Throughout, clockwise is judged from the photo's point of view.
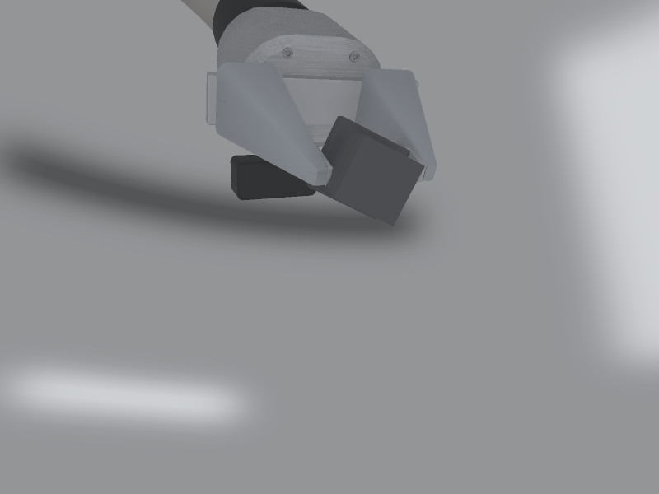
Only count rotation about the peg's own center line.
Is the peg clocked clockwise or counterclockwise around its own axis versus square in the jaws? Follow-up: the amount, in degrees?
clockwise, 26°
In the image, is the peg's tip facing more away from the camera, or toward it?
toward
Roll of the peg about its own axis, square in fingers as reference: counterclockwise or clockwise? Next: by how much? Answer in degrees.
clockwise, 26°
